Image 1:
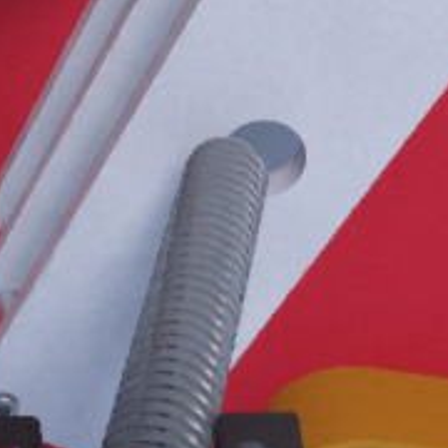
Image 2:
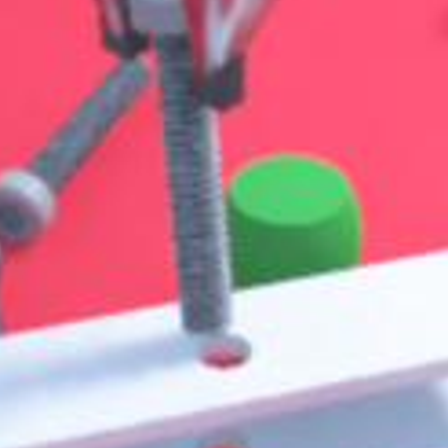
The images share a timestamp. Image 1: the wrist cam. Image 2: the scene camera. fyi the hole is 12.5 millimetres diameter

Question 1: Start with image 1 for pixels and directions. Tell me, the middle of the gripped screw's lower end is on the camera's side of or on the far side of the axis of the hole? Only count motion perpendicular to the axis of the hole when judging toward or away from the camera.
camera's side

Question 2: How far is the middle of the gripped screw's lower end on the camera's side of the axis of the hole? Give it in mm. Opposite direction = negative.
1

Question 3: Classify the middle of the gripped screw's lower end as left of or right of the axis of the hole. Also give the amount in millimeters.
left, 5 mm

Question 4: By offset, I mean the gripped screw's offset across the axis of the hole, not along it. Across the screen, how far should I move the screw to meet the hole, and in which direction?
5 mm to the right

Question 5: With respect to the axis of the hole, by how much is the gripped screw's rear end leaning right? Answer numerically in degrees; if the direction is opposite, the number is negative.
-11

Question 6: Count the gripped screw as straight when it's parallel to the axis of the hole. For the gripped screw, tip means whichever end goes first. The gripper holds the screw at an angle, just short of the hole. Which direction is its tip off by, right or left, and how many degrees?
Right, 11 degrees

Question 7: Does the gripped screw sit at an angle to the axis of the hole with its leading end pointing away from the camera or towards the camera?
away

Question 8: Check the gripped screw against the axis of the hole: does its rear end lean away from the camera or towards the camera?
towards
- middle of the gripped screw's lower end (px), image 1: [227, 173]
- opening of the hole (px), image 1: [262, 159]
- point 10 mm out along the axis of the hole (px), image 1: [268, 202]
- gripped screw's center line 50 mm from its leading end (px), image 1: [169, 400]
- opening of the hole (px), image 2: [223, 351]
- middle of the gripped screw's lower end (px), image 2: [207, 324]
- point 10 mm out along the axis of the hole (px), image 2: [224, 313]
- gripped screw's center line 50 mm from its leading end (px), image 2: [186, 107]
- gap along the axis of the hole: 4 mm
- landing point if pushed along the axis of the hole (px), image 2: [207, 339]
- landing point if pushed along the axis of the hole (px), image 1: [225, 157]

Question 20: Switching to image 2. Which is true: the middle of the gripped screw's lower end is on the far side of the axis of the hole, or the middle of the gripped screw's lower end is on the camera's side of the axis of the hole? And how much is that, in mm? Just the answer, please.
far side, 4 mm

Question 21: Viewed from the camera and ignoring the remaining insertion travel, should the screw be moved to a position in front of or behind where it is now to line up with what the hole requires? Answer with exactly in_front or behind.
in_front
